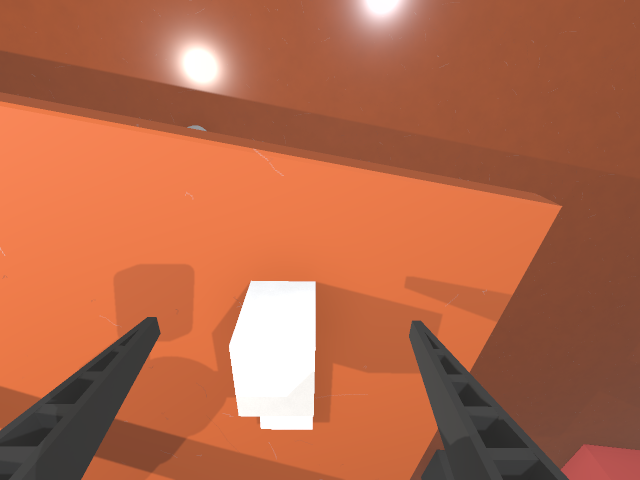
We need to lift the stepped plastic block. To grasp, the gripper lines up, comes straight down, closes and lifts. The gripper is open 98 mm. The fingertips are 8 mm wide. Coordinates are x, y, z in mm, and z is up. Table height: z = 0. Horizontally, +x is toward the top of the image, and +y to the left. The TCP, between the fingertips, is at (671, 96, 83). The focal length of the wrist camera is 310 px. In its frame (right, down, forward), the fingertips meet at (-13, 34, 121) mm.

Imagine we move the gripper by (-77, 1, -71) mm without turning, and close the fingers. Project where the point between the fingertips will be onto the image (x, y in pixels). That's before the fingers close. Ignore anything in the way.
(297, 342)

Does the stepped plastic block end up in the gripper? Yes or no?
Yes

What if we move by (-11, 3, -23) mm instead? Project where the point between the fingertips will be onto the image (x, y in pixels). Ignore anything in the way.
(284, 310)

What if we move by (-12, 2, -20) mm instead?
(286, 317)

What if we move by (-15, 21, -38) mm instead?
(254, 299)

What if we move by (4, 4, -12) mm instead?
(278, 300)
